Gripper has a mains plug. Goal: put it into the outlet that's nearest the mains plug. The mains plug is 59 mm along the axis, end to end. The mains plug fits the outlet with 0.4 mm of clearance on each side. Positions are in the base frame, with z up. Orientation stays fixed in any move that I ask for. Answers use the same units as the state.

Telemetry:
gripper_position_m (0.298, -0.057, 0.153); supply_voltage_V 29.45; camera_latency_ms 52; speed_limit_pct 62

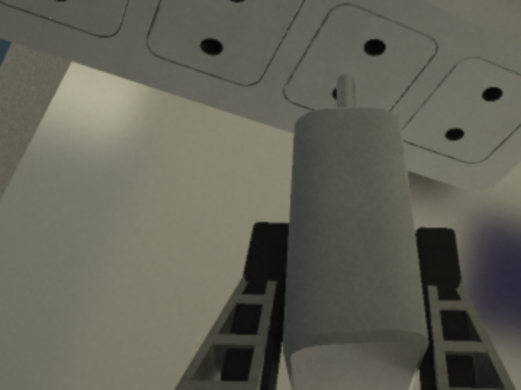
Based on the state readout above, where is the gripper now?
(0.298, -0.057, 0.153)
